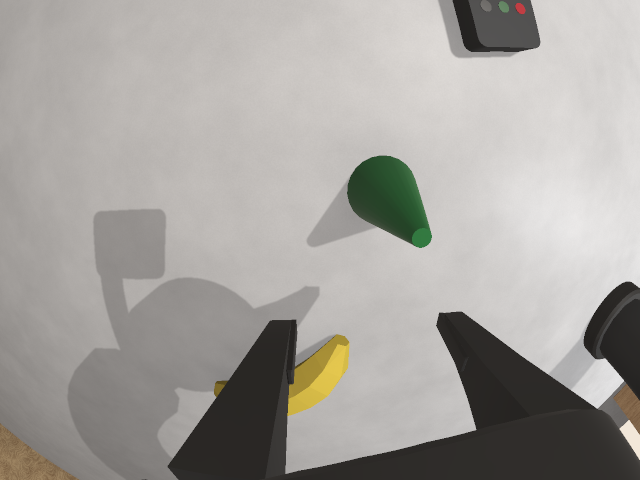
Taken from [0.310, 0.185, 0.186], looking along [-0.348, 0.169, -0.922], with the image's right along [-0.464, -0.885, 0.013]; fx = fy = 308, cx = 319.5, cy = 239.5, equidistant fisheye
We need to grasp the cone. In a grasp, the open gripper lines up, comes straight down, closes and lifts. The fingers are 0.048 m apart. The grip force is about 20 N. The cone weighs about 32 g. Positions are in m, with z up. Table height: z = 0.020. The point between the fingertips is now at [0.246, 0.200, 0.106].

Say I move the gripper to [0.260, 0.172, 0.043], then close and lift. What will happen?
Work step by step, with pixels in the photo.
Open fingertips: [339, 199] and [433, 199]
Their height above the table: 0.023 m
Way in: clear.
The fingers overlap it by 0.047 m from their tips.
Width at the pads: 0.028 m
Once gripped, the pads press on it about 15° from head-on.
Weight: about 32 g
Center of mass: [391, 200], 0.001 m horizontally from the middle of where it's gripped
The pads can hold that.
Answer: It's held firmly, and lifts cleanly.

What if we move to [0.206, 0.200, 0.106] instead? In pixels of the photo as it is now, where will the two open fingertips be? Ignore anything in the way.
[347, 392] and [458, 380]

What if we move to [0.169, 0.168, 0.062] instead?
[418, 345] and [490, 336]

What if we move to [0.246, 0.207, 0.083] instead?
[282, 297] and [401, 293]

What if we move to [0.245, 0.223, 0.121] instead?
[232, 379] and [384, 378]
